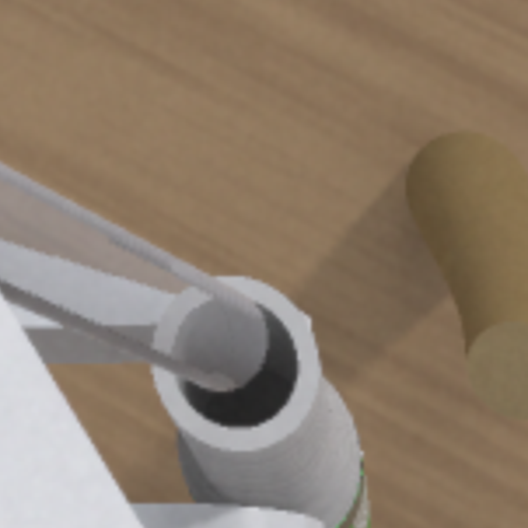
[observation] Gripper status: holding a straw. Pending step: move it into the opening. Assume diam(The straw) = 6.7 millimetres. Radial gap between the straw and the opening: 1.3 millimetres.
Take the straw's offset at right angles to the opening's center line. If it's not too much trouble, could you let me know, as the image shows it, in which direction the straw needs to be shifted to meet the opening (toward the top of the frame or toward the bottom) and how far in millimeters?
Toward the top of the frame, 1.5 mm

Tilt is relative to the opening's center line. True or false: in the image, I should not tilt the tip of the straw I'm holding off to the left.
False

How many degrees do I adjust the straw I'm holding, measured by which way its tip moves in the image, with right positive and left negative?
-17°

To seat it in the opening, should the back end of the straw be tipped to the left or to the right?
right
